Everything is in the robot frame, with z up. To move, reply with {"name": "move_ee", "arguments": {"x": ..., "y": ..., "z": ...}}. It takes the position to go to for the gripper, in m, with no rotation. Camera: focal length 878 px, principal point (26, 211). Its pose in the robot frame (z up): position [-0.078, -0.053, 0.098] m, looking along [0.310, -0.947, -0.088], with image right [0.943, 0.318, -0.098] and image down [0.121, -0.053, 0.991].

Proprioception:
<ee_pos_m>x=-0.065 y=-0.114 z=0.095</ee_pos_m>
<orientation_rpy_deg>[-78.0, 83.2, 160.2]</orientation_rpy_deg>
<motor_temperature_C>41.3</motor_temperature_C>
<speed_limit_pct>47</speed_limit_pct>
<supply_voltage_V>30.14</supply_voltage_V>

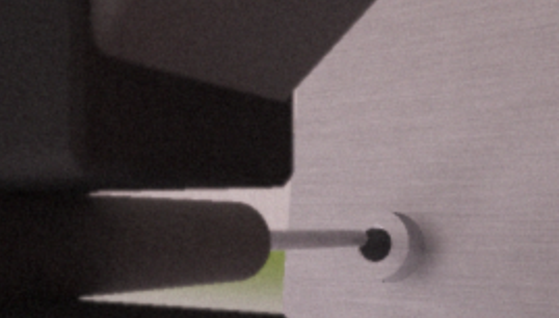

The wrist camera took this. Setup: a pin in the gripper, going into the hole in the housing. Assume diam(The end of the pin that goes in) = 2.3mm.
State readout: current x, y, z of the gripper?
x=-0.065 y=-0.114 z=0.095

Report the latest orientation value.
[-78.0, 83.2, 160.2]

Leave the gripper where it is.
{"name": "move_ee", "arguments": {"x": -0.065, "y": -0.114, "z": 0.095}}

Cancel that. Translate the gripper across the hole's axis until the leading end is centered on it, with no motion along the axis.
{"name": "move_ee", "arguments": {"x": -0.065, "y": -0.114, "z": 0.096}}
